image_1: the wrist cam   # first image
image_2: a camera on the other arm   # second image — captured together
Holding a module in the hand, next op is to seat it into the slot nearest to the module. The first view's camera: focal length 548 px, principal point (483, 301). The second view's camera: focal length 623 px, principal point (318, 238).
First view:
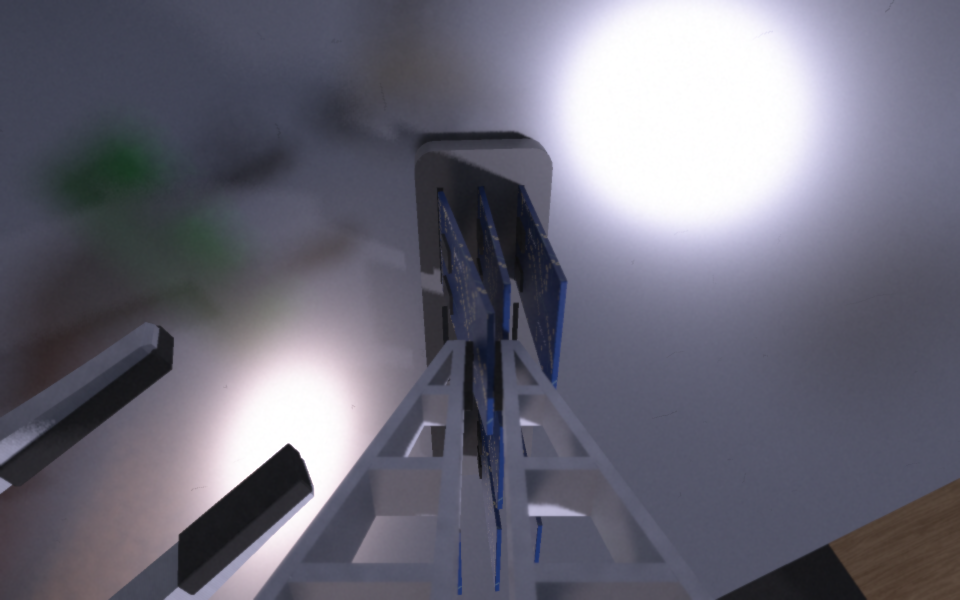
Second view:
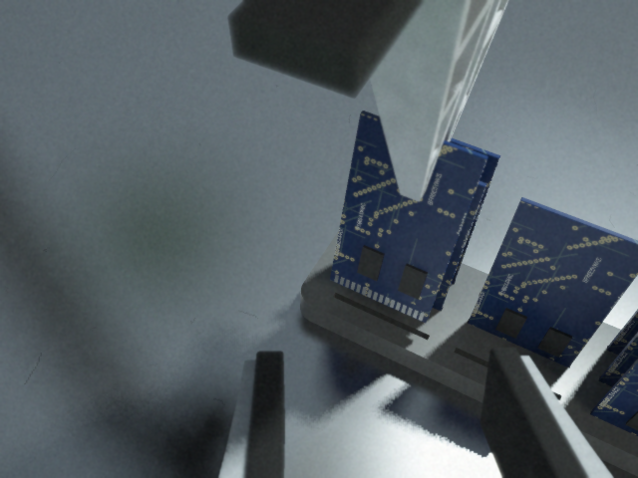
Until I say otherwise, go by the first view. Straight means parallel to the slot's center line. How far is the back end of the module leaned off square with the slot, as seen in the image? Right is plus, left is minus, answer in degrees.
7°

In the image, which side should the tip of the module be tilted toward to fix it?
Right

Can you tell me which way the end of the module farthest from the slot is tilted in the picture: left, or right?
Right

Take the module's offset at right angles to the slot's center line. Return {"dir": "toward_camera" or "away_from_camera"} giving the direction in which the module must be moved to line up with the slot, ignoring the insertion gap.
{"dir": "away_from_camera"}

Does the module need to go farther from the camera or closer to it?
Farther from the camera, by 2.1 mm.
